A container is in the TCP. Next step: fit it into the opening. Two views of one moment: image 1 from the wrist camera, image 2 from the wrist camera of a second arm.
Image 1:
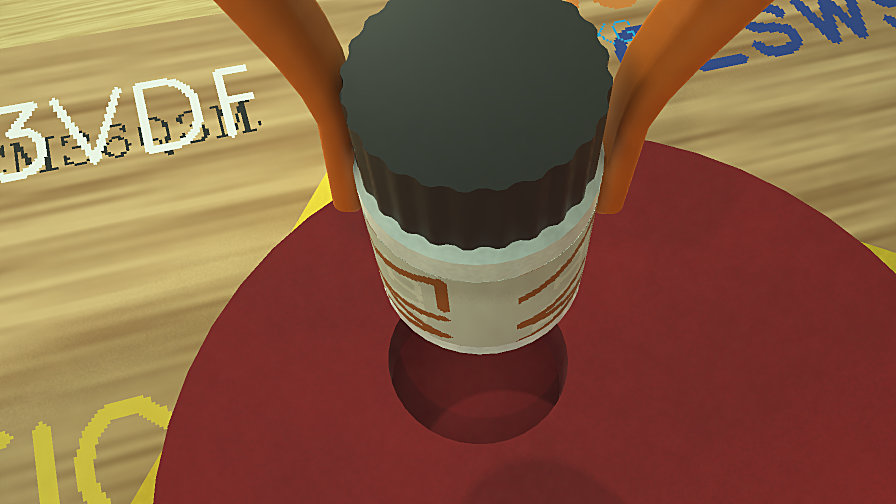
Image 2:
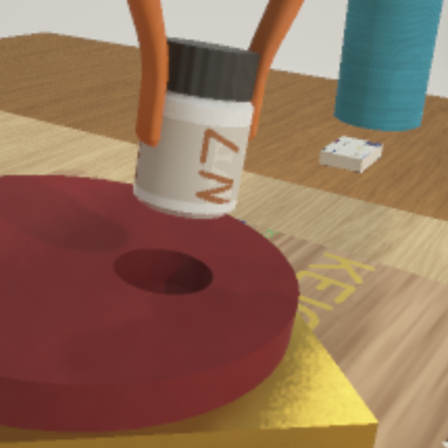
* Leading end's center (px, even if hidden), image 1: [481, 265]
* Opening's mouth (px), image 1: [478, 356]
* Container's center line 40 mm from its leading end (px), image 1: [475, 98]
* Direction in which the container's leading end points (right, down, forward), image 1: [0.05, 0.46, 0.89]
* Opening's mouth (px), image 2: [163, 270]
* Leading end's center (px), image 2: [183, 203]
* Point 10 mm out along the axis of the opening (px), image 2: [167, 240]
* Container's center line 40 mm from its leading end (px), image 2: [206, 60]
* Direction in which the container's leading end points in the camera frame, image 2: [-0.16, 0.93, 0.32]
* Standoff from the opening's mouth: 23.2 mm
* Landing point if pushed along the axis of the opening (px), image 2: [172, 276]
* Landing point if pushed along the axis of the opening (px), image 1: [476, 332]

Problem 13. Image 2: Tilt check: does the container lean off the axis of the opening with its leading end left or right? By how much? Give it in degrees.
Left, 1 deg

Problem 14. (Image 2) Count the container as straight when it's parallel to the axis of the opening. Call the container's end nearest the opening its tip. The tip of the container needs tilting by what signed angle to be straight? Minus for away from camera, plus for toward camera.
-5°

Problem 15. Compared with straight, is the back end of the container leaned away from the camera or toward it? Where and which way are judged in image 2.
Away from the camera

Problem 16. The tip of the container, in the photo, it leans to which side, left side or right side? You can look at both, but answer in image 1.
right
